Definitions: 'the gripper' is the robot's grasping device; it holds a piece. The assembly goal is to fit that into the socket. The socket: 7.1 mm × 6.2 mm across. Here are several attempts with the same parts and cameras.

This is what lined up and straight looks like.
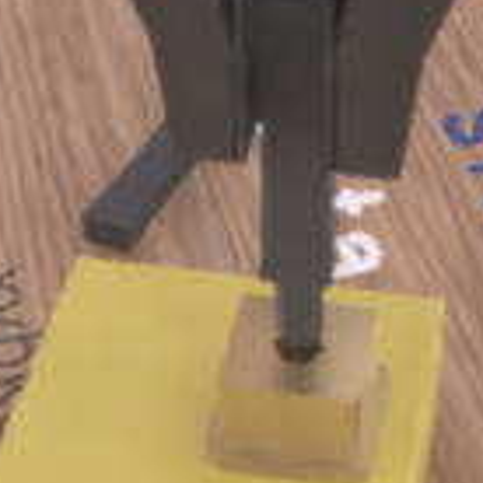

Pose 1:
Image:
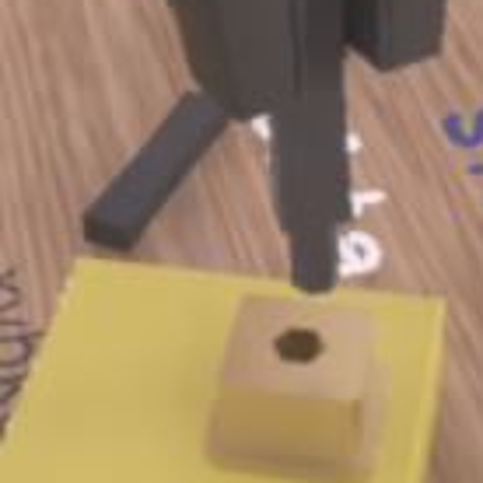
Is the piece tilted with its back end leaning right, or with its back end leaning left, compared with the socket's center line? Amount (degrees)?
Left, 2°
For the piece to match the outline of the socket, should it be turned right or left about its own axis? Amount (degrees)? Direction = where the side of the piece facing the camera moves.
Left, 24°
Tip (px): (315, 281)
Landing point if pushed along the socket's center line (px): (315, 346)
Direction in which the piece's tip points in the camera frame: [0.09, 0.81, 0.57]
